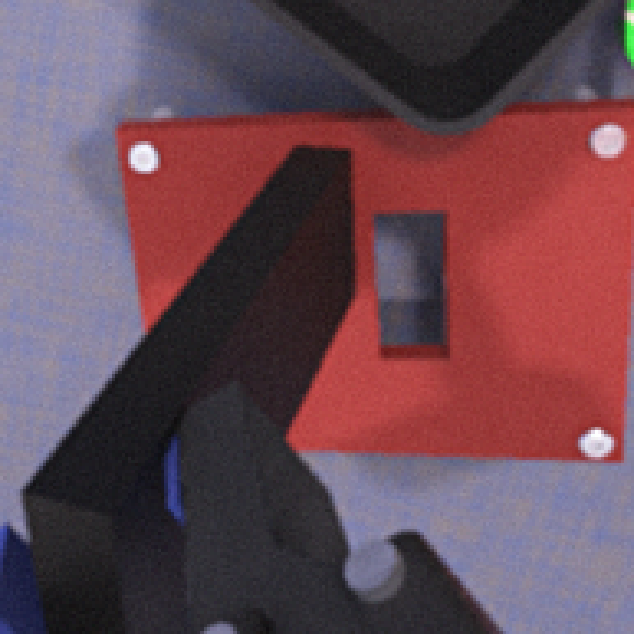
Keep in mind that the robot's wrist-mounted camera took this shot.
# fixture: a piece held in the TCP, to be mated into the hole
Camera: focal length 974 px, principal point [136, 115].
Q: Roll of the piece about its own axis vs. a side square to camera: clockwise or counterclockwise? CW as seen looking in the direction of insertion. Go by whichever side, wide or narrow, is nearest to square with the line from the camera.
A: Counterclockwise
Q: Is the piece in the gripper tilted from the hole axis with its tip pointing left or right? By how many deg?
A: Right, 14°
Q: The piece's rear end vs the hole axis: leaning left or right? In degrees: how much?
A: Left, 14°
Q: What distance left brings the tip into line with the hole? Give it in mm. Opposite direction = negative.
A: -15.8
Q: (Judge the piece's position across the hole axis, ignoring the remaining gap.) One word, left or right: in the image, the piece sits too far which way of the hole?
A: left
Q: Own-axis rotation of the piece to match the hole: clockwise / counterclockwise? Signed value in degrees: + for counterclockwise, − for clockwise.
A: 1
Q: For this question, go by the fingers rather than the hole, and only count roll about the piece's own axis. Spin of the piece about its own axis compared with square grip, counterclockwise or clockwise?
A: Clockwise
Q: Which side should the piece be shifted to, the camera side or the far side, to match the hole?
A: The far side, 15.9 mm.
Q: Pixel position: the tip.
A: [326, 220]
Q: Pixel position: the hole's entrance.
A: [411, 289]
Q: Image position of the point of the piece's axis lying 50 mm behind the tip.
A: [236, 366]
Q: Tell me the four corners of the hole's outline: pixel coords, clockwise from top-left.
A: [372, 214], [444, 212], [448, 362], [380, 361]
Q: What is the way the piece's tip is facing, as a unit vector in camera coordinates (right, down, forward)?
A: [0.43, -0.35, 0.83]
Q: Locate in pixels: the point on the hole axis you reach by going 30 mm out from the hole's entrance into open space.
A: [419, 382]
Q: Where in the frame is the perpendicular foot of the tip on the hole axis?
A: [411, 293]
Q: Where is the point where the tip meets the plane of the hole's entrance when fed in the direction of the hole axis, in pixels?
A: [326, 216]
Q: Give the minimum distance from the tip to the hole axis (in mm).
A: 22.4 mm
